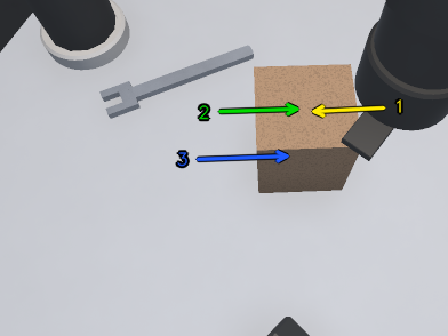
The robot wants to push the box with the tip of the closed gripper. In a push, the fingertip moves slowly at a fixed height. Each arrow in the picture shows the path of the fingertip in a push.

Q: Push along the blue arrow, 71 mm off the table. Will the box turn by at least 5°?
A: Yes.

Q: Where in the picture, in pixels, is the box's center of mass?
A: (301, 133)

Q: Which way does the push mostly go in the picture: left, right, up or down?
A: right

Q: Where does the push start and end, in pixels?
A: From (198, 159) to (286, 156)
